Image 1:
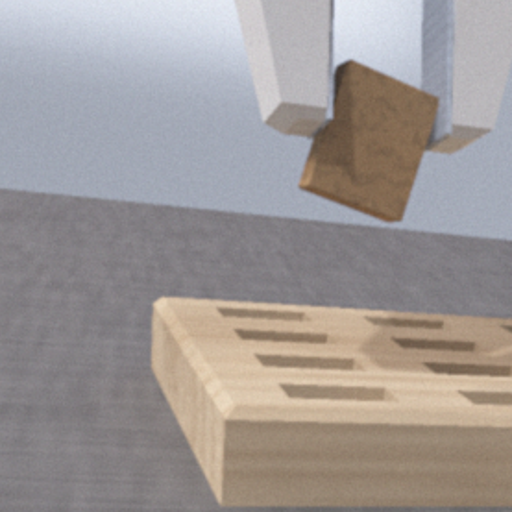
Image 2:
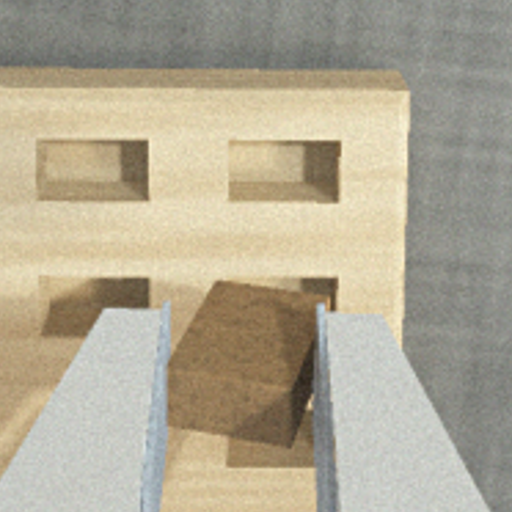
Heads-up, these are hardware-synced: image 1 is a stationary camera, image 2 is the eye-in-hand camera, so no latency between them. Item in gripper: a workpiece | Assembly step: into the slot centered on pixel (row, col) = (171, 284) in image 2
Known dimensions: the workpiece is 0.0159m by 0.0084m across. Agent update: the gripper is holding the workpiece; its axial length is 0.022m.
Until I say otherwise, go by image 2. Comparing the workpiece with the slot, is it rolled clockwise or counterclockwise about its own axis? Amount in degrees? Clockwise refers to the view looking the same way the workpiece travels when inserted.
clockwise, 1°

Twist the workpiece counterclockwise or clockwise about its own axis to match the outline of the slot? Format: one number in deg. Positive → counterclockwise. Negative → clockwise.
1

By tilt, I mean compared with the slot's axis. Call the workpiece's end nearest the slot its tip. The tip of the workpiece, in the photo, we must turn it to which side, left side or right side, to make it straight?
left

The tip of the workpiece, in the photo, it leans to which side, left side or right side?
right

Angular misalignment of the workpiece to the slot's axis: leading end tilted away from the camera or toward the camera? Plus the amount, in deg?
toward, 7°

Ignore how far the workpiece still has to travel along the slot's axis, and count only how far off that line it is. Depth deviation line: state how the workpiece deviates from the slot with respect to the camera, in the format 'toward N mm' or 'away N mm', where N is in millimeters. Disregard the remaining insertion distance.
away 10 mm
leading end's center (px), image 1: (349, 205)
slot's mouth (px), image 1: (338, 392)
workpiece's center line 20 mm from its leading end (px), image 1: (386, 89)
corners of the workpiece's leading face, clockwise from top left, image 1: (297, 188), (308, 186), (401, 222), (388, 223)
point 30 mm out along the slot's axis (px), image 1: (351, 207)
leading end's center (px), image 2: (272, 313)
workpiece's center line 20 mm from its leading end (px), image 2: (230, 401)
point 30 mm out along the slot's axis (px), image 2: (289, 241)
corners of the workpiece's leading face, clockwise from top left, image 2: (216, 277), (330, 294), (329, 349), (217, 331)
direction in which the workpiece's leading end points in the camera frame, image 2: [0.26, -0.28, 0.93]
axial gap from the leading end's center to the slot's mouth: 2.9 cm
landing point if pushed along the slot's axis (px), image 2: (269, 235)
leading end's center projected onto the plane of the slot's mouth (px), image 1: (337, 378)

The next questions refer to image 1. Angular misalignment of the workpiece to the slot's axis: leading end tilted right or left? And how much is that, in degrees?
left, 13°

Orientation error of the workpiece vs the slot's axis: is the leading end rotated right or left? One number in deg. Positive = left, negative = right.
13
